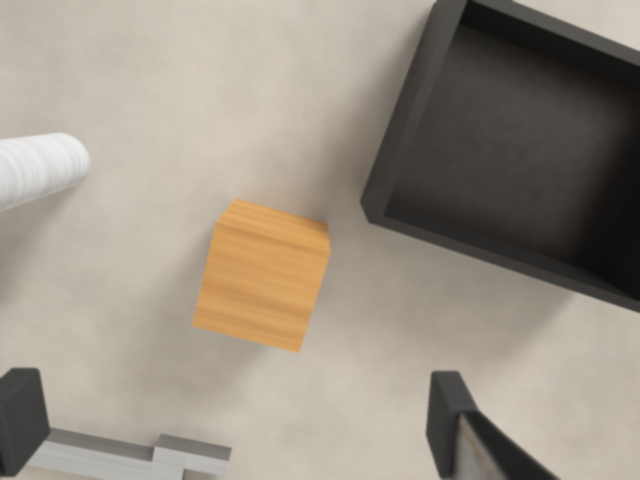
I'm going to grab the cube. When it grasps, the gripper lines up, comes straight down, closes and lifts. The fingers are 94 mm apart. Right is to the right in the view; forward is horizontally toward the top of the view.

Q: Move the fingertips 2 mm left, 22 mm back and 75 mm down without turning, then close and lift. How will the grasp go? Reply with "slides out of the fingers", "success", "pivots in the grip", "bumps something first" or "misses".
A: slides out of the fingers
